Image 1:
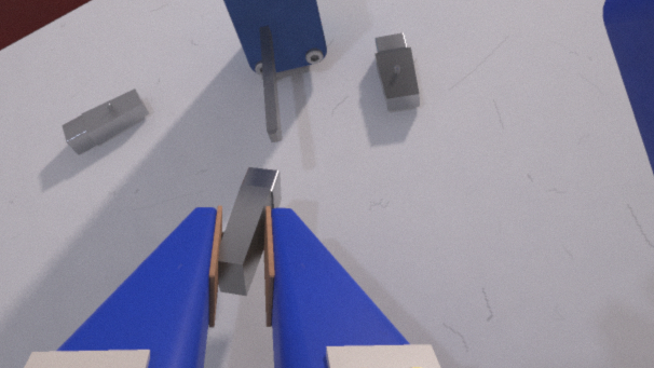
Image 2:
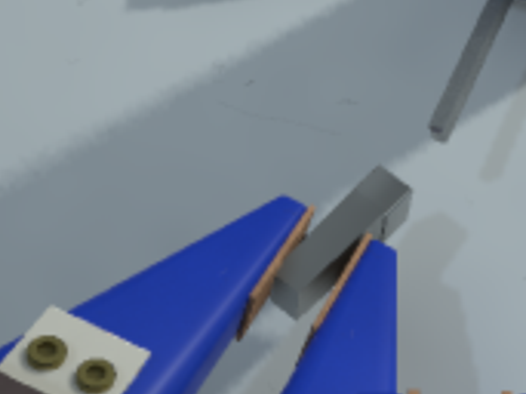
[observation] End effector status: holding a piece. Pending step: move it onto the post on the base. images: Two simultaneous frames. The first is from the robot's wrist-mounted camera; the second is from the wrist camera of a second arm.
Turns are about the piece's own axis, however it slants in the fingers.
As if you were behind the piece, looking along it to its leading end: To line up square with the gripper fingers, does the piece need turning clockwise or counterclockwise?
clockwise
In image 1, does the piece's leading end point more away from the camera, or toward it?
away
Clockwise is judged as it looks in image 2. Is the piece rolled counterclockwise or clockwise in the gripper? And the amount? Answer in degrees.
counterclockwise, 6 degrees
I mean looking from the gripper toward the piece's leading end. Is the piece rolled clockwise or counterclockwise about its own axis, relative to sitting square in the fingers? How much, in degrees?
counterclockwise, 6 degrees
